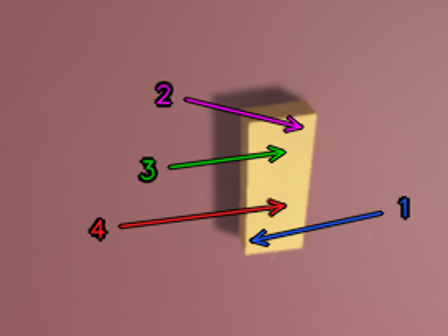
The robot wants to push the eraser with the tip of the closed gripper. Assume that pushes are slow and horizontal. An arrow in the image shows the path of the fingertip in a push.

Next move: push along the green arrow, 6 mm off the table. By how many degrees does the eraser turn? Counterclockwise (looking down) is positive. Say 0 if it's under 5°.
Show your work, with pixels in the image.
The push goes from (170, 167) to (283, 152).
In the image, it goes mostly right.
The center of mass is at (273, 182).
The push's line passes above the center of mass.
Pushing right, above the center of mass, turns it clockwise.
Answer: -33
